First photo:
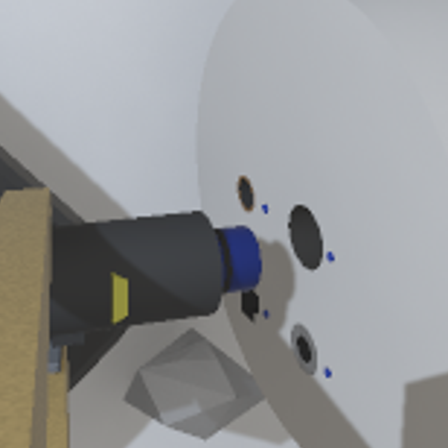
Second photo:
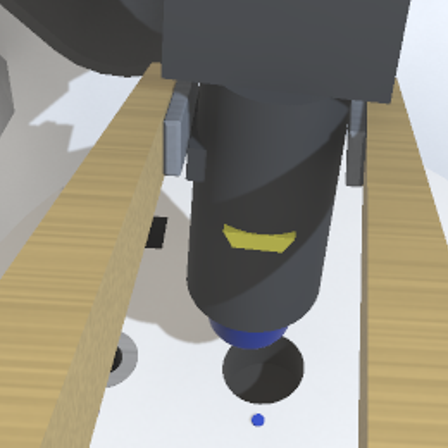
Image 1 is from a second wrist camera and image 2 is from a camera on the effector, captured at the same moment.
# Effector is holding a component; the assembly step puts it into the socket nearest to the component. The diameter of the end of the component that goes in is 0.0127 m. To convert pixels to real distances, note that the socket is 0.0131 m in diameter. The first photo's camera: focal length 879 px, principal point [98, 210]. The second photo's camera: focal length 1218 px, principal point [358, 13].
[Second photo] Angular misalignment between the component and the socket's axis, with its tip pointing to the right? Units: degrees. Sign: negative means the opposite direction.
-5
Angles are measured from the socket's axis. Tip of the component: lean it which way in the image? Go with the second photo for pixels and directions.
Right
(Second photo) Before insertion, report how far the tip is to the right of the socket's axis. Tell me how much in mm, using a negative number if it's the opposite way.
-2.2
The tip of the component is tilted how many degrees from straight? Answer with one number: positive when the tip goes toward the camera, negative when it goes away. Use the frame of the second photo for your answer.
+4°
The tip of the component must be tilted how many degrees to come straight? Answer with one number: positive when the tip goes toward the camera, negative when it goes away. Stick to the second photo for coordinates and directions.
-4°
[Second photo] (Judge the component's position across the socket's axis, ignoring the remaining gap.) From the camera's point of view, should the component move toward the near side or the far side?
Toward the near side.
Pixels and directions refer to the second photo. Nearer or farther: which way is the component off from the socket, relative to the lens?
Farther
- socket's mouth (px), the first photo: [305, 237]
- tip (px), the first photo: [249, 257]
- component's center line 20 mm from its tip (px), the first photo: [151, 269]
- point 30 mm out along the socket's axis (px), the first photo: [163, 270]
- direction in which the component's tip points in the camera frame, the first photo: [0.97, -0.10, 0.21]
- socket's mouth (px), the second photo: [263, 367]
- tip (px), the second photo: [249, 316]
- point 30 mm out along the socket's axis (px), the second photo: [264, 253]
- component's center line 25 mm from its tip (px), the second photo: [262, 205]
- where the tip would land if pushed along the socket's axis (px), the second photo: [249, 357]
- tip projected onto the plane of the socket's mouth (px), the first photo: [301, 245]
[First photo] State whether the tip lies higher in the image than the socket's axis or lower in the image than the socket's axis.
lower
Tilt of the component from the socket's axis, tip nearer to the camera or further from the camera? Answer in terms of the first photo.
nearer
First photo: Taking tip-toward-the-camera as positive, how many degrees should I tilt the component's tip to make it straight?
-2 degrees
